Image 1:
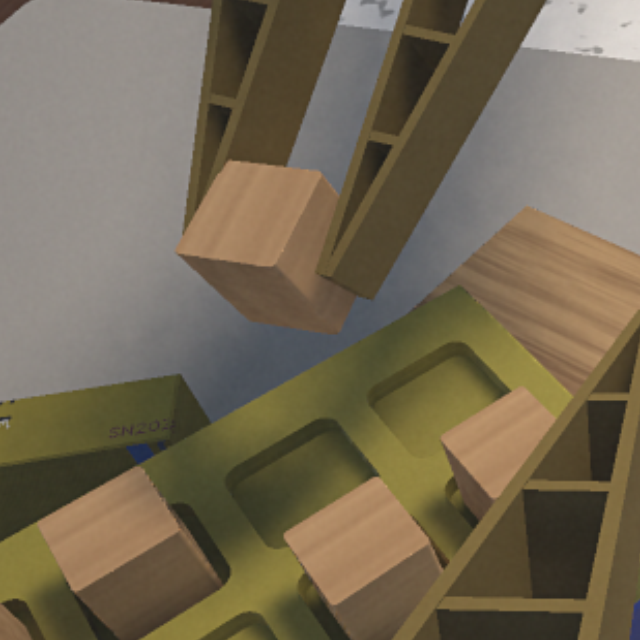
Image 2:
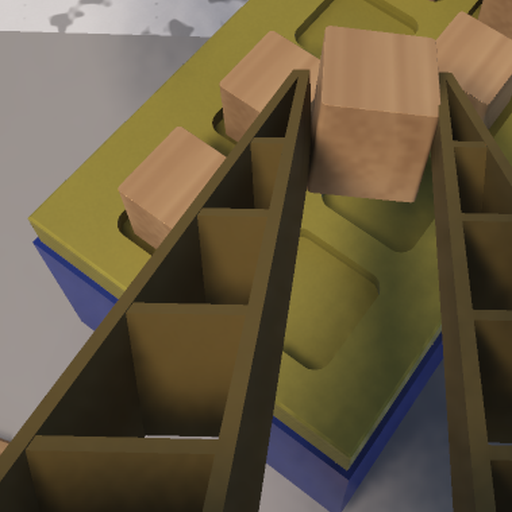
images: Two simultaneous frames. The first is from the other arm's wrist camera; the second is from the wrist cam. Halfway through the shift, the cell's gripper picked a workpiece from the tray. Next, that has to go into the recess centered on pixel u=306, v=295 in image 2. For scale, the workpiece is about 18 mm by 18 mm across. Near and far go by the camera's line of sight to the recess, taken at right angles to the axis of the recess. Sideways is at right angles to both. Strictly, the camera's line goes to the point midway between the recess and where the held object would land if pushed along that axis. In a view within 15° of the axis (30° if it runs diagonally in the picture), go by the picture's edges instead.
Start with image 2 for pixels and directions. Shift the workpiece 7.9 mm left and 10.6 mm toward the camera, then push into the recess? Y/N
No. Tilt the workpiece's back end 4° left and 14° toward the camera, pivoting on its leading end. Turn it 33° clockwise, as seen from its back end. Then make that move, and guide it straight in.
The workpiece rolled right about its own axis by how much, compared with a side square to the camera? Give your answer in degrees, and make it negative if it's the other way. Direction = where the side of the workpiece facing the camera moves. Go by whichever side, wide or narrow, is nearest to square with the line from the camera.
9
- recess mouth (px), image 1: (439, 397)
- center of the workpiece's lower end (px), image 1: (313, 282)
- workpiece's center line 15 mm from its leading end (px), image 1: (267, 232)
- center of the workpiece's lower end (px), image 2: (362, 156)
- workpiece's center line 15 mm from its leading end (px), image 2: (376, 94)
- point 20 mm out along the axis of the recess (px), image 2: (307, 258)
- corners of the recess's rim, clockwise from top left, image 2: (295, 221), (387, 283), (318, 377), (224, 308)
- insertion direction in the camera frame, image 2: [-0.08, 0.52, 0.85]
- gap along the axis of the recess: 41.1 mm
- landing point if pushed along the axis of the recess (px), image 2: (349, 250)
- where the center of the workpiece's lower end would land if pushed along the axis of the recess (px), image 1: (378, 428)
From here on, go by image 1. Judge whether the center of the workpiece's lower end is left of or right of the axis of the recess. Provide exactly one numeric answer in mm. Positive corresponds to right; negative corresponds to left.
-13.1
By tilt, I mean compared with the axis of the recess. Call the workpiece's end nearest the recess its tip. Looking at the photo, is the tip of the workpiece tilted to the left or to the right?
To the right.
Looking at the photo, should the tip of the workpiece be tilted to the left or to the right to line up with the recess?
To the left.
